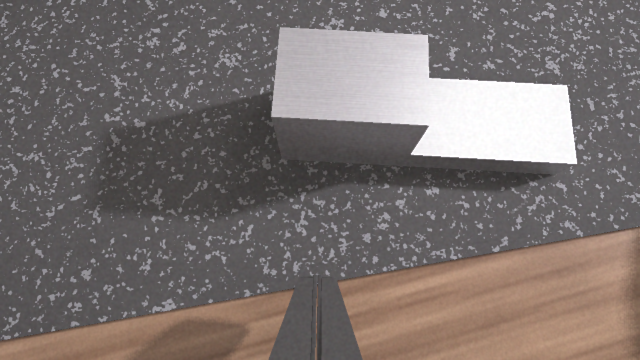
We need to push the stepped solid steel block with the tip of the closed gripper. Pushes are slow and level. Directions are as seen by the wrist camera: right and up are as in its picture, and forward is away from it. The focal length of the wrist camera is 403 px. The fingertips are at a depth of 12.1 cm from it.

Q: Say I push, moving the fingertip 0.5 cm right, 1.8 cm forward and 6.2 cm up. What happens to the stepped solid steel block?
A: It slides, and turns clockwise by about 25° (seen from above).

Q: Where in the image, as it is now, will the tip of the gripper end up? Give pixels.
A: (331, 92)

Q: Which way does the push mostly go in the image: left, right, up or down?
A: up
